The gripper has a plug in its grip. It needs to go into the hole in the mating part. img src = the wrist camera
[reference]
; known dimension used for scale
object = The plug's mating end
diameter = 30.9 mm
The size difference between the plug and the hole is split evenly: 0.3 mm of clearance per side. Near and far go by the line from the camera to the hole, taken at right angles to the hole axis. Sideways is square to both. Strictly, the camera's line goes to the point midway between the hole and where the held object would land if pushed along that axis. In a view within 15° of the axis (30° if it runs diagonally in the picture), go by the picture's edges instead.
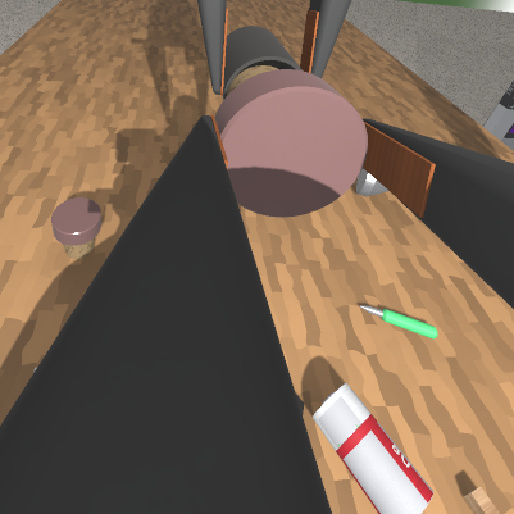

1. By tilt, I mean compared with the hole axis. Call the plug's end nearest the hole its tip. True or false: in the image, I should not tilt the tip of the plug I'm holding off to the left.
True
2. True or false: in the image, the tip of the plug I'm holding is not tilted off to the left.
False
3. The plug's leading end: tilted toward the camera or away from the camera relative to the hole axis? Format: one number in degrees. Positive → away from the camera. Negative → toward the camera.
1
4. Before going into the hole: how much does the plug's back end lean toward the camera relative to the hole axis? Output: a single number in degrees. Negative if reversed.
1
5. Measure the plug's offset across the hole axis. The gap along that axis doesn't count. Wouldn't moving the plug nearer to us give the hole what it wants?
No
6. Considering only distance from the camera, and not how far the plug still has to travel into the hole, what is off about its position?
It is too close to the camera
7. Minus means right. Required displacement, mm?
-2 mm
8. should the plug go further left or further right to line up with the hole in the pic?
further right
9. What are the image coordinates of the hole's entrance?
(266, 97)
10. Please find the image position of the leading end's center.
(260, 98)
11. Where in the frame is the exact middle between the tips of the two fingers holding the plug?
(282, 135)
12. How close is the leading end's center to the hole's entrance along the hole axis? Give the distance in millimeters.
1 mm
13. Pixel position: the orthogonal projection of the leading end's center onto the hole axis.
(267, 98)
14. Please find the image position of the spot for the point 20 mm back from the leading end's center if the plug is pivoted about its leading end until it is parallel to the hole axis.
(269, 121)
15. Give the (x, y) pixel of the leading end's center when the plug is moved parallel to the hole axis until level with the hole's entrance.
(259, 96)
